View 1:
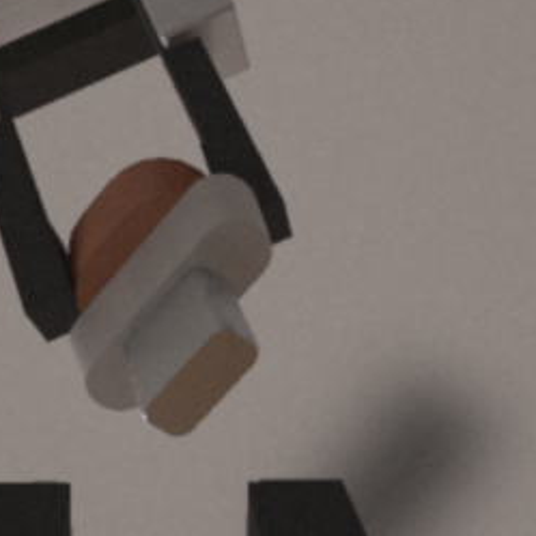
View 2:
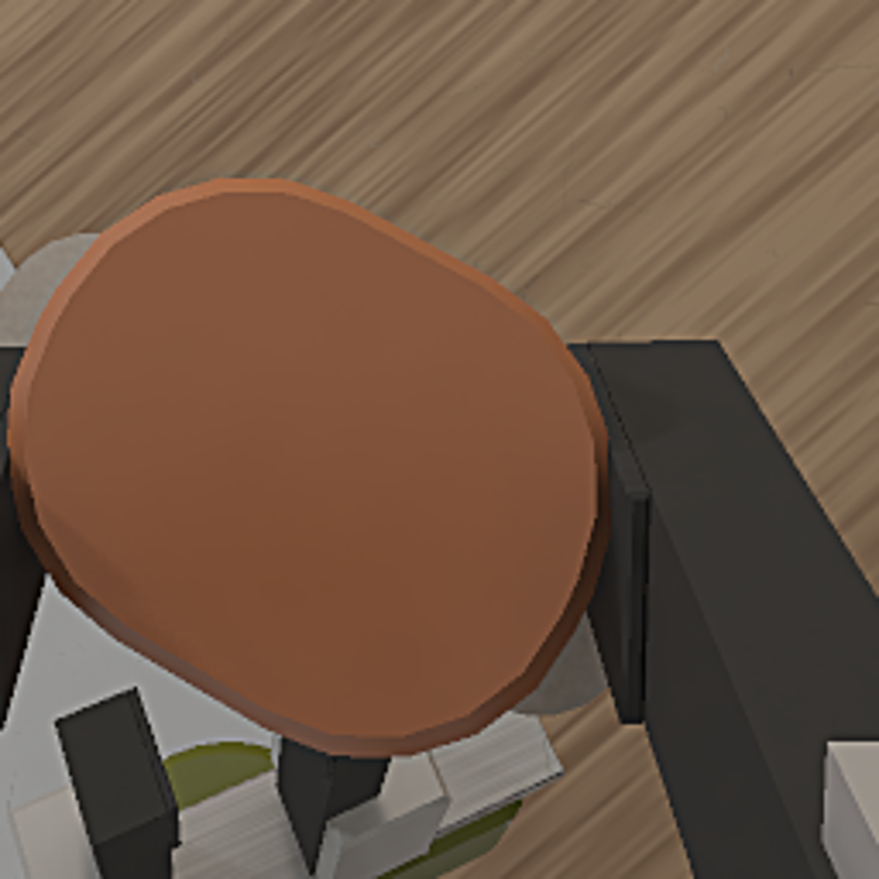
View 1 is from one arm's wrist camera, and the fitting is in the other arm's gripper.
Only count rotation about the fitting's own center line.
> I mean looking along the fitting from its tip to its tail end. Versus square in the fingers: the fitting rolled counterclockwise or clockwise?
Counterclockwise
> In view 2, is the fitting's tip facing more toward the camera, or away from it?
Away
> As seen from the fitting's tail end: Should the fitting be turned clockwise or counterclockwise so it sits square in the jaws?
Counterclockwise
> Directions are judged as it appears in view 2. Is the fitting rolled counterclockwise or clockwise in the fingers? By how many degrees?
Clockwise, 29.1°
